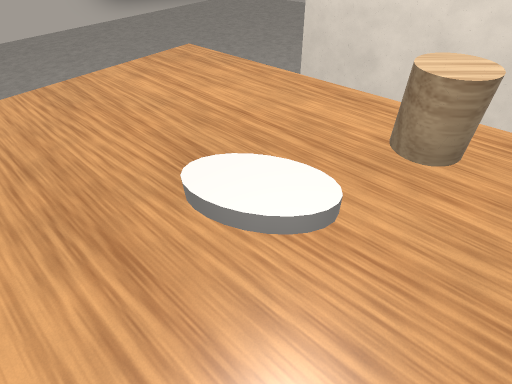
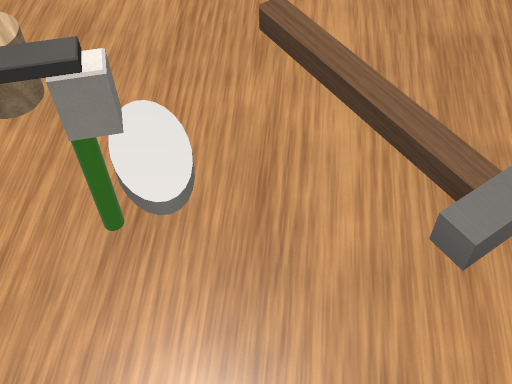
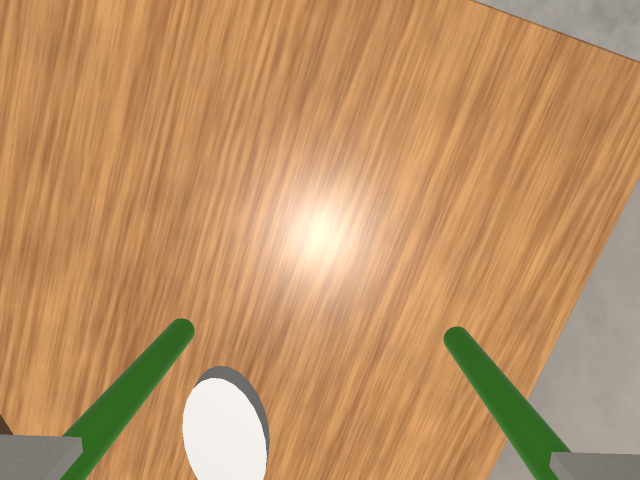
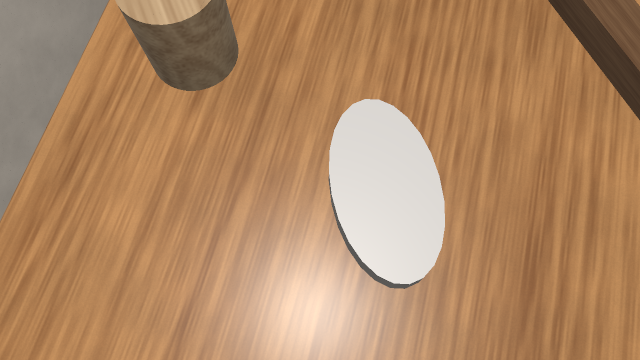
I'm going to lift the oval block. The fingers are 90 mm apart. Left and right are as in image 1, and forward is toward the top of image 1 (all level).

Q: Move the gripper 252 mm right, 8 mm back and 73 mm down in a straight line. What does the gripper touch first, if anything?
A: The wooden cylinder
